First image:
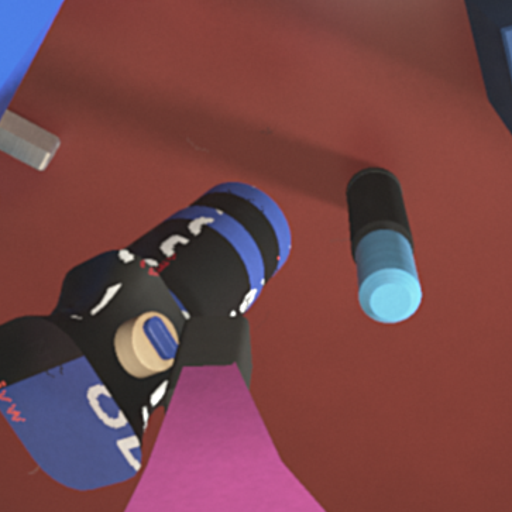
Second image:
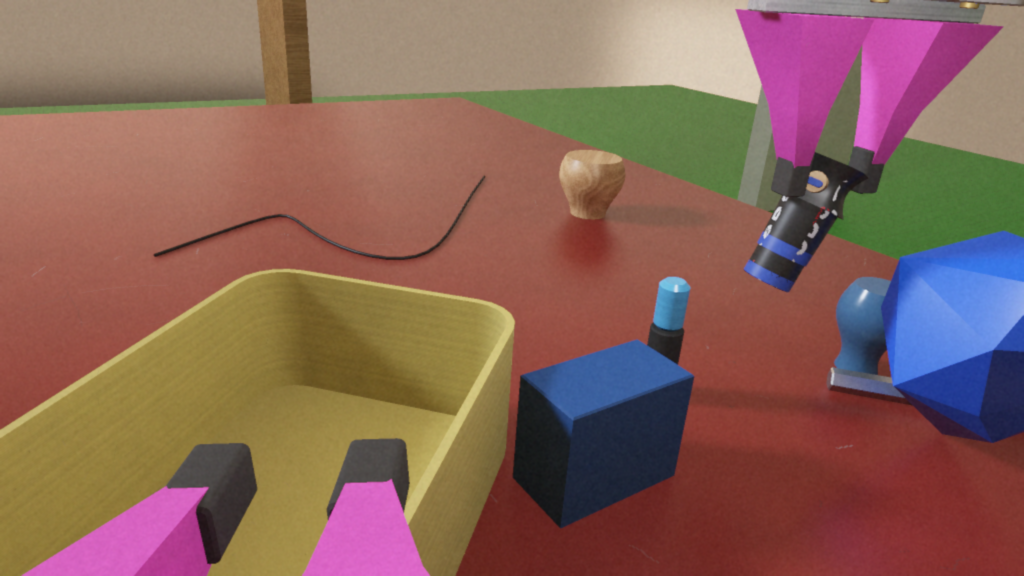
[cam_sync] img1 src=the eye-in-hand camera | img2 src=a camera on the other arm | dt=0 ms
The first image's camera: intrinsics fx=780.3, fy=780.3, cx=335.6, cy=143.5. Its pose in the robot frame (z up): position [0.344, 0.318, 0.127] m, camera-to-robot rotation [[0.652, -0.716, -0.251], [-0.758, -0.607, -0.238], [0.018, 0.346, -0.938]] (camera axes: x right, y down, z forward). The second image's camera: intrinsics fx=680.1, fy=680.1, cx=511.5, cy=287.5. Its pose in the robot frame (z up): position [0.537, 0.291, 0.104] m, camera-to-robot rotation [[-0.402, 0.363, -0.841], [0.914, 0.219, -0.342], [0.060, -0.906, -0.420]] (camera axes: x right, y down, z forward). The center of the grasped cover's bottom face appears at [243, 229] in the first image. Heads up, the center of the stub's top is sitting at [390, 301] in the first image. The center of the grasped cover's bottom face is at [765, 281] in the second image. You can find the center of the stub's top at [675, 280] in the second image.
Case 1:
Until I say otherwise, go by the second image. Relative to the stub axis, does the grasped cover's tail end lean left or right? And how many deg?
Right, 17.0 degrees

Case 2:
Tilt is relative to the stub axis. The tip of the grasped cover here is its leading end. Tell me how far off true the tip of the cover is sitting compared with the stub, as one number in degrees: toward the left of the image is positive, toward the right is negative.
17.0°

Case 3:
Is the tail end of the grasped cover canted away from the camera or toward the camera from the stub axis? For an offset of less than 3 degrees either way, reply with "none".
Away

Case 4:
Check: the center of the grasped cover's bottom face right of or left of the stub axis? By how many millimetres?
Right, 32 mm

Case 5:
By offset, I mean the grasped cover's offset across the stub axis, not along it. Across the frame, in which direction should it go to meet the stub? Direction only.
left
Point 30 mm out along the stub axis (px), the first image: [407, 409]
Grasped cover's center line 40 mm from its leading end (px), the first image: [92, 371]
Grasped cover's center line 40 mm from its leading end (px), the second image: [824, 181]
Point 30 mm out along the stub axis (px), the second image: [689, 205]
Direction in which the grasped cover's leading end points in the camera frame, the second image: [-0.42, 0.87, 0.25]
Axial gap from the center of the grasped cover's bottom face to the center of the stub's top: 6 mm
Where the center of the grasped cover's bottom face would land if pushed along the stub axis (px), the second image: [762, 296]
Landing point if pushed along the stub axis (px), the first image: [246, 213]

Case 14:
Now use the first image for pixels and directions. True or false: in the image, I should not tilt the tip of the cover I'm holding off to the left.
False

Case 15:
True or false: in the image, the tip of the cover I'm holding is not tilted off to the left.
True

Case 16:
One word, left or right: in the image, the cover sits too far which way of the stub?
left

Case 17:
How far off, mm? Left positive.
26 mm
